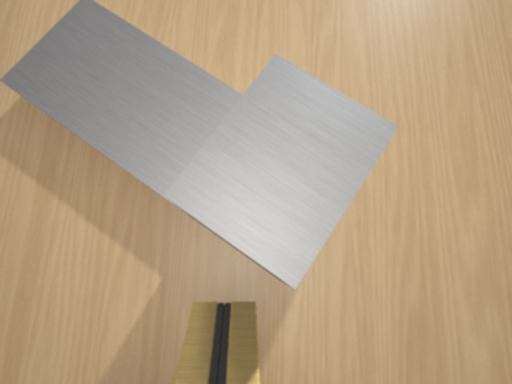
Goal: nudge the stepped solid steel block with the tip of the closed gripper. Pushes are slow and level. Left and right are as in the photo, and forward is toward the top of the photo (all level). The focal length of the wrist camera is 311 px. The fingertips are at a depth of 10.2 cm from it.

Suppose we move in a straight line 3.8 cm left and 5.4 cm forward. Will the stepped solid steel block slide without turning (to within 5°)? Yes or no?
No

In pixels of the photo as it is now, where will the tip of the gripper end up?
(126, 160)

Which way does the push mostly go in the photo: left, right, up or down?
up

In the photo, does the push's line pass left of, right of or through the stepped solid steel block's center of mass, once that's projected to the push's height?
Left of it
